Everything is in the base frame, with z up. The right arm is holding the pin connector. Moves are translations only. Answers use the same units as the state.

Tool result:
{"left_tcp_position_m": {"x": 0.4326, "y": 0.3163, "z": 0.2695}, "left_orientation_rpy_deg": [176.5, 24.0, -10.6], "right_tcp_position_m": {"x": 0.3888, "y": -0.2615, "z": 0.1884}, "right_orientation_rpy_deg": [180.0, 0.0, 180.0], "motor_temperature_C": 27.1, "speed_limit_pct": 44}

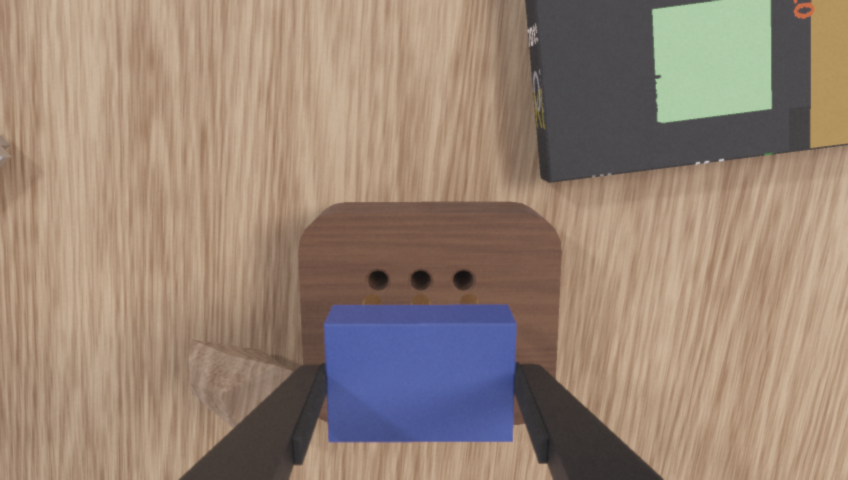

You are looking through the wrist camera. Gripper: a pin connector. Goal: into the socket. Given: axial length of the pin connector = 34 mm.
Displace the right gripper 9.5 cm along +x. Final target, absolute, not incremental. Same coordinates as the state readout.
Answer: {"x": 0.4838, "y": -0.2615, "z": 0.1884}
